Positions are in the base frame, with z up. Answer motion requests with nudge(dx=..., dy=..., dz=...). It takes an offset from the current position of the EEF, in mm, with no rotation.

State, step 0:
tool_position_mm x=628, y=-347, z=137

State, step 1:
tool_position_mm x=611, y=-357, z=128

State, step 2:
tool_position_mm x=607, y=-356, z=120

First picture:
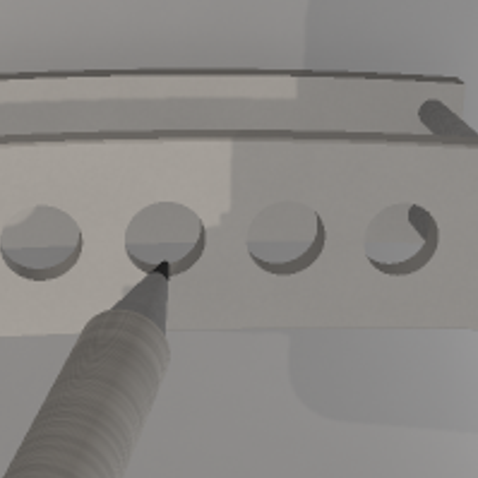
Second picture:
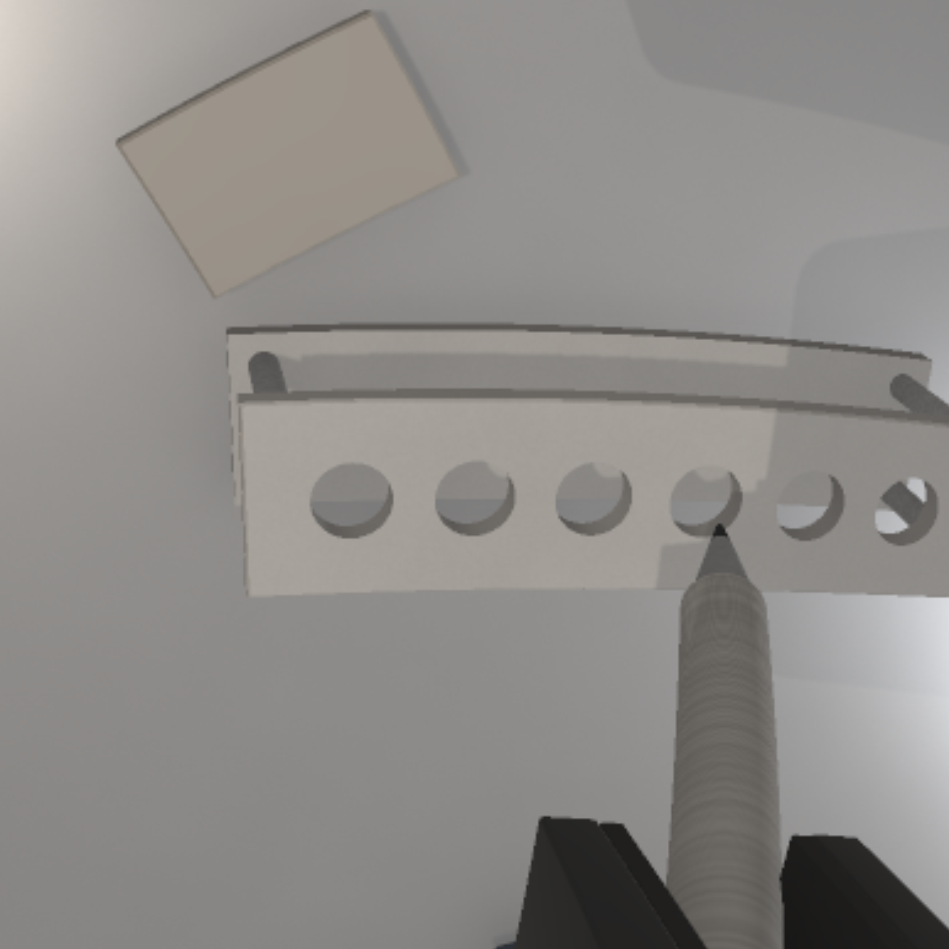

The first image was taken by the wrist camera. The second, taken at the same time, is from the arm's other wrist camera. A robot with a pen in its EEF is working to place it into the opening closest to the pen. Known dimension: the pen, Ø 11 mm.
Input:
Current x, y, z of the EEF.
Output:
x=607, y=-356, z=120

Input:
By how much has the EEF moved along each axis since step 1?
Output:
x=-4, y=1, z=-8

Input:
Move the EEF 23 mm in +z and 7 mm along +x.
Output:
nudge(dx=7, dy=0, dz=23)
